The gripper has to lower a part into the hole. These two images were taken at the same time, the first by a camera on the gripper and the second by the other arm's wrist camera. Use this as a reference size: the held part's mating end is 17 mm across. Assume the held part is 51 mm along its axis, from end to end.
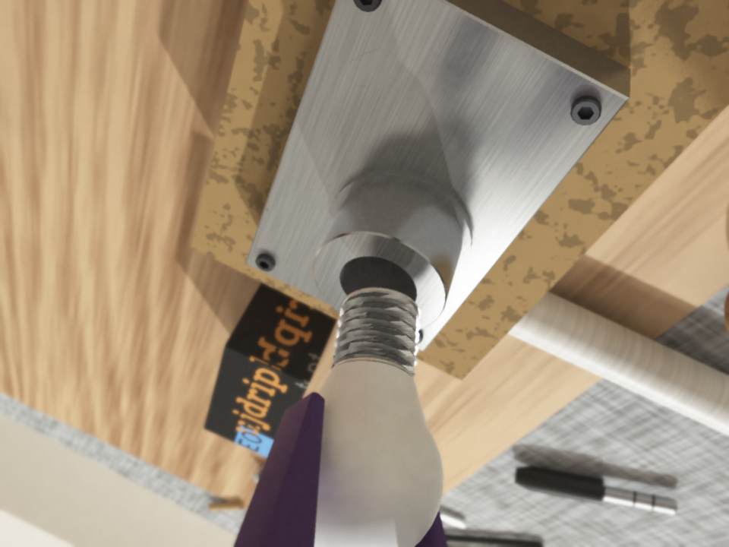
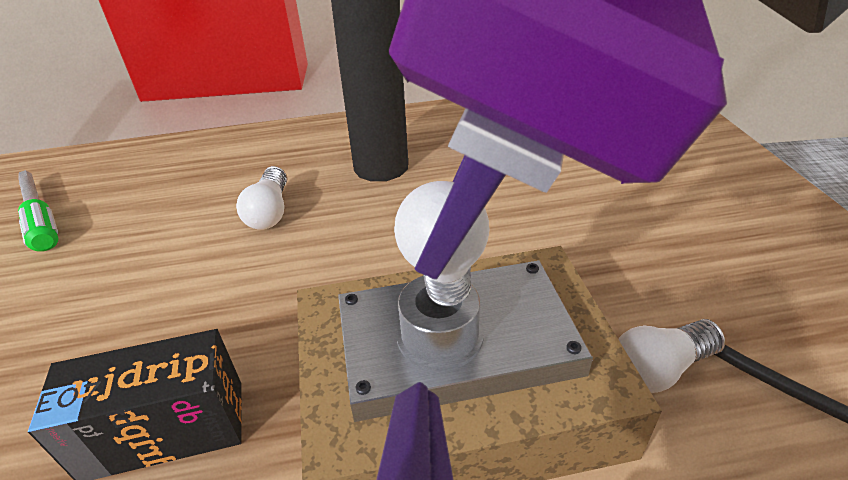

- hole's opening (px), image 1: [377, 286]
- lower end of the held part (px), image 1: [381, 308]
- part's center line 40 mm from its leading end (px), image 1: [357, 500]
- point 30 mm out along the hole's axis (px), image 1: [334, 394]
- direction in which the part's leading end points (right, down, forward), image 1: [0.12, -0.81, 0.57]
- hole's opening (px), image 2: [438, 300]
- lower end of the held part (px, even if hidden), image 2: [448, 287]
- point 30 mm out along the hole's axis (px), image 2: [436, 240]
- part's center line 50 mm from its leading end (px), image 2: [438, 199]
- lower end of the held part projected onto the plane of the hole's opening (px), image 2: [449, 302]
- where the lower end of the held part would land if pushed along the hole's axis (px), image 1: [391, 281]
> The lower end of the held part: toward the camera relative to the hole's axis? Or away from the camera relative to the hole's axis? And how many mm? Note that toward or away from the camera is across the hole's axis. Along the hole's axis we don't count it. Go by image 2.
toward, 1.1 mm
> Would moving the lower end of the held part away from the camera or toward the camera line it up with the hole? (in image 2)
away
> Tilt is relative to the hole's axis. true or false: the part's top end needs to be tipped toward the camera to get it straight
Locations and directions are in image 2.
false
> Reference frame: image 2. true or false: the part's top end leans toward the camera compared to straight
true
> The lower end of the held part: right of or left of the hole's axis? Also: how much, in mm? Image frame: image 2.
right, 3.9 mm
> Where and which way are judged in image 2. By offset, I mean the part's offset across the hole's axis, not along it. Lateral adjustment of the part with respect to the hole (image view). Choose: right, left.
Left
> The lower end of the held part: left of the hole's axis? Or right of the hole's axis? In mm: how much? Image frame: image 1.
right, 2.3 mm
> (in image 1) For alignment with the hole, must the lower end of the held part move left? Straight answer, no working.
yes
